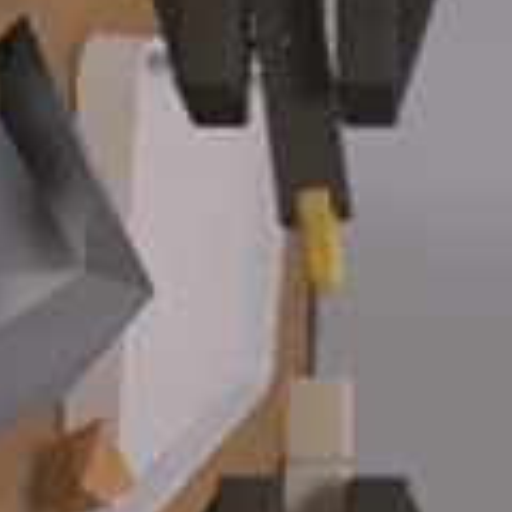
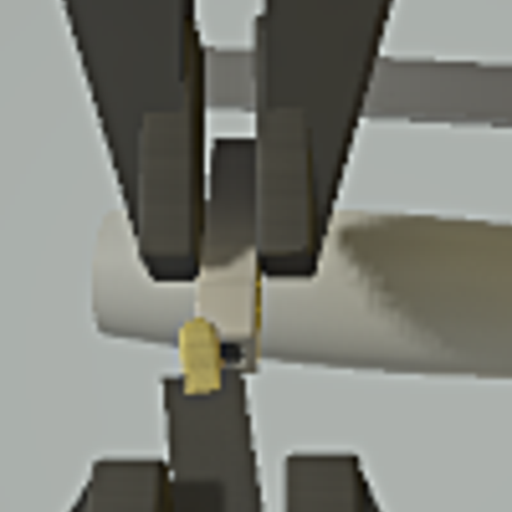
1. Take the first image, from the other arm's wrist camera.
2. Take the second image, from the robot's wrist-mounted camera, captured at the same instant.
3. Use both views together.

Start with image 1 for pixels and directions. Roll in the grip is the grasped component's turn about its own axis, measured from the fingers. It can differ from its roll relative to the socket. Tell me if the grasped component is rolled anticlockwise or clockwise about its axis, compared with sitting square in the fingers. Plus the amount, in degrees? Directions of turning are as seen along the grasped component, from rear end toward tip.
Can't tell exactly from this view: somewhere between 18.0° clockwise and 27.0° anticlockwise. A closer look or another angle would help.

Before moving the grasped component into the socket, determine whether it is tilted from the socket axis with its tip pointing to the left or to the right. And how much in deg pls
7.7° right

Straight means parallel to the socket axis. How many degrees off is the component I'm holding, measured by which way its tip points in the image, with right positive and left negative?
7.7°

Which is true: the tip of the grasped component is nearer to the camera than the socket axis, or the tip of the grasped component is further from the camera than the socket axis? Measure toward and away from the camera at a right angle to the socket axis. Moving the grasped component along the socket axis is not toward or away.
Nearer

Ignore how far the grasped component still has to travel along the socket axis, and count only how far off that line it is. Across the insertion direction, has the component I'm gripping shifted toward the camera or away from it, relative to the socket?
It has shifted toward the camera.

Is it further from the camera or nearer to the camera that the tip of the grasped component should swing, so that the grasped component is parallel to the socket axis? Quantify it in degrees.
4.1° further

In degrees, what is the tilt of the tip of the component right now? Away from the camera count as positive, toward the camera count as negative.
-4.1°

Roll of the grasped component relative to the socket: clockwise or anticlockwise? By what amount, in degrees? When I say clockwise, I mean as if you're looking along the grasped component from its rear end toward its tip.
Unclear from this view: somewhere between 37.0° clockwise and 7.0° anticlockwise. A closer look or another angle would help.
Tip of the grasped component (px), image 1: x=325, y=290
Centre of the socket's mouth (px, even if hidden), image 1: x=318, y=382
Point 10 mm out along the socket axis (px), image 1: x=319, y=307
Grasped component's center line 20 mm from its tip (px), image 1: x=305, y=139
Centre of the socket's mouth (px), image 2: x=225, y=355
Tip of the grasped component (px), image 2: x=196, y=323
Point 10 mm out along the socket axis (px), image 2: x=221, y=411
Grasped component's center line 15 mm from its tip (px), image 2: x=208, y=420
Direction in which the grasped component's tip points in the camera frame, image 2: [-0.16, -0.71, 0.68]
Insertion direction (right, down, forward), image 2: [-0.02, -0.68, 0.73]
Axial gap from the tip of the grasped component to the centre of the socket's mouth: 8 mm
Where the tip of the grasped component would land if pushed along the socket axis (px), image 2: x=201, y=277
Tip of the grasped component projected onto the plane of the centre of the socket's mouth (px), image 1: x=324, y=358

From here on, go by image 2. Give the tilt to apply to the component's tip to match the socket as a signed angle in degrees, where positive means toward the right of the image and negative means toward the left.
+8.5°

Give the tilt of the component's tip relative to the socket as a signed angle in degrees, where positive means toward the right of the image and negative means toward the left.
-8.5°
